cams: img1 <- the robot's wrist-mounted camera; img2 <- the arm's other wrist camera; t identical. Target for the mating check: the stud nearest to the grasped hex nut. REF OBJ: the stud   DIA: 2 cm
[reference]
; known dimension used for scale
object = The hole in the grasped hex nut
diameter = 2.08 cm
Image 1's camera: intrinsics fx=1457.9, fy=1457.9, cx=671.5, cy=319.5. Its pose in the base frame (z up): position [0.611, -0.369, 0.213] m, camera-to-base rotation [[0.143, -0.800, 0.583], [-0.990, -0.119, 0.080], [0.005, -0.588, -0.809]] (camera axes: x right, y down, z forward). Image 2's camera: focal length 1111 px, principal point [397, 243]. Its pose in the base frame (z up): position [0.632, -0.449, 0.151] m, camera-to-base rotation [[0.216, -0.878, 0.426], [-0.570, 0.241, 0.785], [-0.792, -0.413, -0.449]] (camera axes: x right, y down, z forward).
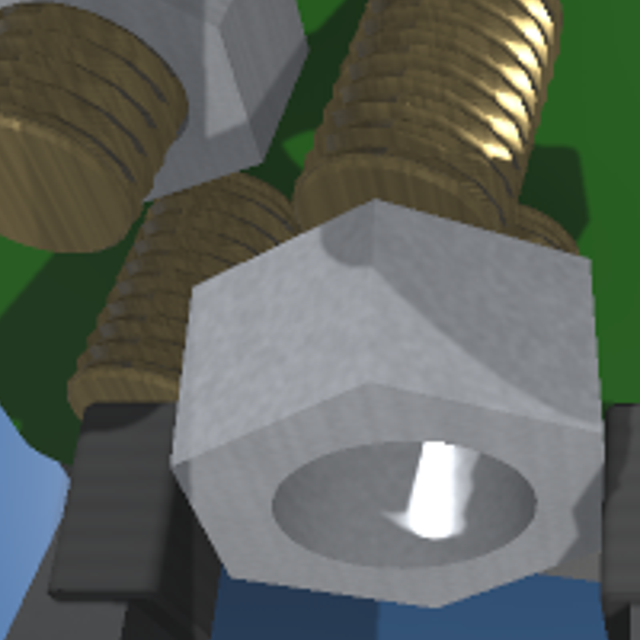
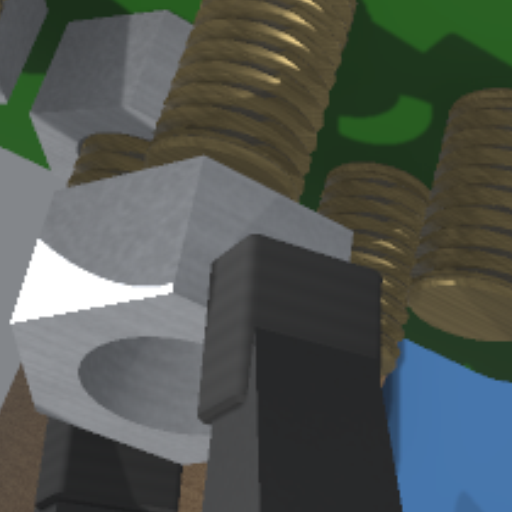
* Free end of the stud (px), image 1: [396, 235]
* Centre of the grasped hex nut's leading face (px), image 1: [409, 335]
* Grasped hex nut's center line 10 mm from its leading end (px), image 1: [407, 434]
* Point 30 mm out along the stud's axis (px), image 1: [300, 525]
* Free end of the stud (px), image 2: [220, 187]
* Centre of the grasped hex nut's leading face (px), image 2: [206, 258]
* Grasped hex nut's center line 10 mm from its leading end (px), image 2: [190, 333]
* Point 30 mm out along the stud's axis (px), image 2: [142, 421]
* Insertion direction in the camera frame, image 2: [0.22, -0.88, 0.43]
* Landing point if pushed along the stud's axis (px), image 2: [233, 176]
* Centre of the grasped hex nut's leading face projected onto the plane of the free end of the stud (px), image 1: [439, 238]
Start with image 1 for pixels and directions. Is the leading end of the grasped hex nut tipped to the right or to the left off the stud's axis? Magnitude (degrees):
13° left
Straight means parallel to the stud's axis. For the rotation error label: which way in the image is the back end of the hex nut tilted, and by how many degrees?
Right, 13°
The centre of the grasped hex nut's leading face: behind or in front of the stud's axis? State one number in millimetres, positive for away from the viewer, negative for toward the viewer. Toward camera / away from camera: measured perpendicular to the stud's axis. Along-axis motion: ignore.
-2
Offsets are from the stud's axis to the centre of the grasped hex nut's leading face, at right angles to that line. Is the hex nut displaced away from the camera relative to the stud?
No
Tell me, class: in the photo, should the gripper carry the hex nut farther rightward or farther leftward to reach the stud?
It should carry it farther leftward.
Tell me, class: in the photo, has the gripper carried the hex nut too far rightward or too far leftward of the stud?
It has carried it too far rightward.
